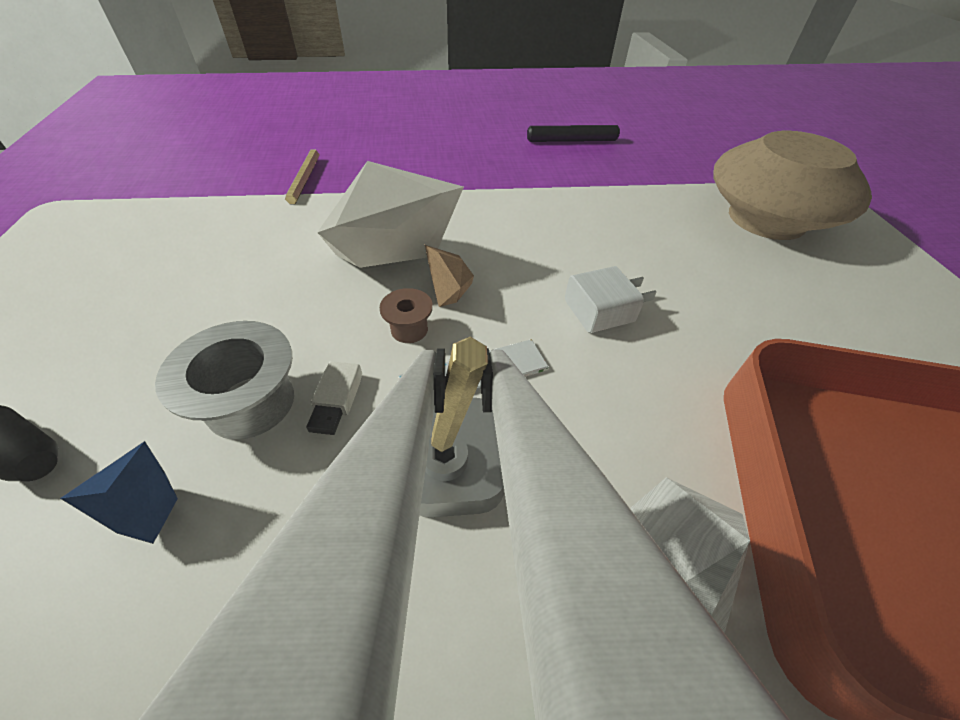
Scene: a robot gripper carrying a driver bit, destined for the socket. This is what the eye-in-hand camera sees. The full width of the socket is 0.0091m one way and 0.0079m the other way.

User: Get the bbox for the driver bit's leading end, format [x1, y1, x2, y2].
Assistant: [432, 431, 450, 450]
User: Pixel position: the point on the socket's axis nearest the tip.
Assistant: (443, 439)
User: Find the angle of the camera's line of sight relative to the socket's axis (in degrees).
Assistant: 29°
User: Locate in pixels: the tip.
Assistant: (441, 440)
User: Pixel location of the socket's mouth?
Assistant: (444, 452)
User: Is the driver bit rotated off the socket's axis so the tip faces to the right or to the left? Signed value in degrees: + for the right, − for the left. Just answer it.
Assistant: -6
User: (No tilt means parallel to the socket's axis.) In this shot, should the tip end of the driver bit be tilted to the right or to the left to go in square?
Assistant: It should be tilted to the right.
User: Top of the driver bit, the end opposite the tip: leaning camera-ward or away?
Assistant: Camera-ward
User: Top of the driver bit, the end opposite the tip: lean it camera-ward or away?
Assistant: Away
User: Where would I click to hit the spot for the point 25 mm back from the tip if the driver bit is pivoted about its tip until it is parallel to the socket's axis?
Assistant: (438, 401)
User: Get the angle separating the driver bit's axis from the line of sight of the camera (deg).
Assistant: 16°
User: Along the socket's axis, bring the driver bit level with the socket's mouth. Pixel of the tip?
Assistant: (442, 452)
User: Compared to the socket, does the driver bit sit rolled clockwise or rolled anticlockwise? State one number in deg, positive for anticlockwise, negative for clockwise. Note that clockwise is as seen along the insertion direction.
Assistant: -3
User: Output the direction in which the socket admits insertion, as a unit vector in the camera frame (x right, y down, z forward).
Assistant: [-0.03, 0.65, 0.76]
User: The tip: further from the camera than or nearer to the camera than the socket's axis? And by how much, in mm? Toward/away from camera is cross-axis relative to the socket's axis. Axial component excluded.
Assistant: 0 mm
